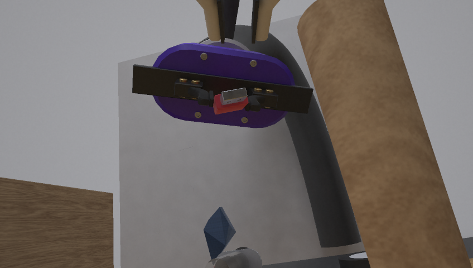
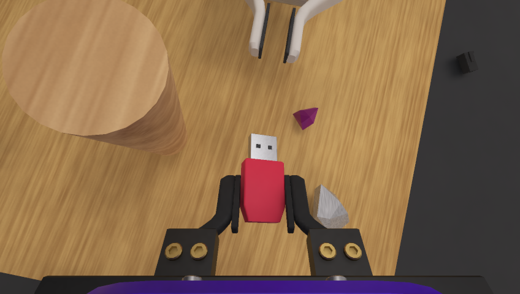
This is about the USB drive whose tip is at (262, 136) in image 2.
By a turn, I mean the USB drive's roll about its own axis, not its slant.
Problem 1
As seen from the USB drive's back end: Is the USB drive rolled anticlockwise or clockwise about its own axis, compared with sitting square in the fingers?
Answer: clockwise

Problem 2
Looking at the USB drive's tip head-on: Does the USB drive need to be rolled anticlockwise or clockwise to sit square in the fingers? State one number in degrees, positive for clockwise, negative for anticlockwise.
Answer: 17.6

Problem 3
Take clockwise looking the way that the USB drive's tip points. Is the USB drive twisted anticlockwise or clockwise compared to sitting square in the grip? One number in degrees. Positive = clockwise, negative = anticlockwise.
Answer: 17.6
